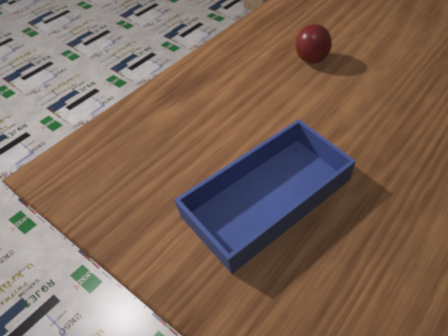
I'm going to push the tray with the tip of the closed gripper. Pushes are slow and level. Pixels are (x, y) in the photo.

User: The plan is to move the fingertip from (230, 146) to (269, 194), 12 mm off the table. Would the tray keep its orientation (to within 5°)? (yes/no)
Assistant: yes

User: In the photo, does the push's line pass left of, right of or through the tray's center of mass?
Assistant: Through it

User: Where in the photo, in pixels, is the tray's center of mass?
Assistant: (268, 192)

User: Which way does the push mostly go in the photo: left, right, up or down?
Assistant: down
